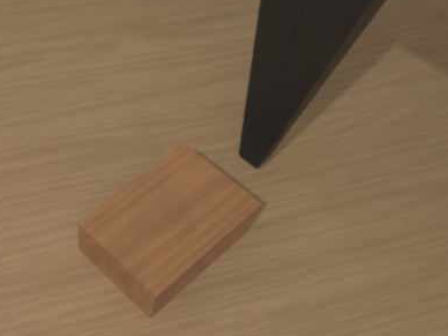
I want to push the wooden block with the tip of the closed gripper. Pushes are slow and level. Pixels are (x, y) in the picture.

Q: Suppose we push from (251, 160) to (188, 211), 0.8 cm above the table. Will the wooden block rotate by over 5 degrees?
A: No.

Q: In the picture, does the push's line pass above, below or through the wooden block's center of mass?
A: Through it

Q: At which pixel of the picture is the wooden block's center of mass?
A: (167, 227)

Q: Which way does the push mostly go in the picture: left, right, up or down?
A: left
